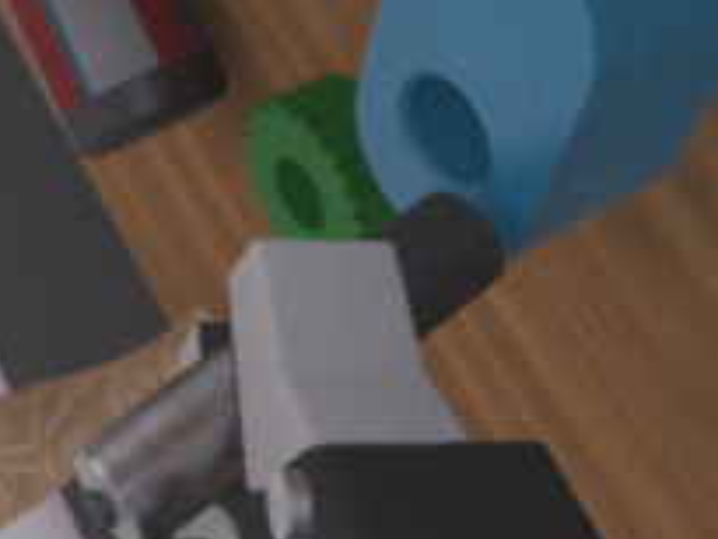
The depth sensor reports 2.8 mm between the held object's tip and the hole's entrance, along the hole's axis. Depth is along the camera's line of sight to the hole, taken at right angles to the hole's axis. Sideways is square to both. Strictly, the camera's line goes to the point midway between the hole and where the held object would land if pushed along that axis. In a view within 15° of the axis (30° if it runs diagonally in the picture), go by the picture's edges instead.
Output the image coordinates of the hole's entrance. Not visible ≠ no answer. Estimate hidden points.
(442,134)

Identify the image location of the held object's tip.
(465,234)

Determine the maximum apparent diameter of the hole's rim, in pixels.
119 px

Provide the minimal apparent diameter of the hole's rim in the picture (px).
66 px

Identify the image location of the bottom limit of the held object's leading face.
(496,278)

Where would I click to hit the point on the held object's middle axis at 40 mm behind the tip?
(143,477)

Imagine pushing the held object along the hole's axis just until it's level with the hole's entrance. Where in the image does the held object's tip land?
(486,223)

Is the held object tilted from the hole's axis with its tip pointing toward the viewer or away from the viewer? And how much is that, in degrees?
0°

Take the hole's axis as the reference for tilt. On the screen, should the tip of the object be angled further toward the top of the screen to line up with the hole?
No

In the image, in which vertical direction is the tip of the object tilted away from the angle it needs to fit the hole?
Up
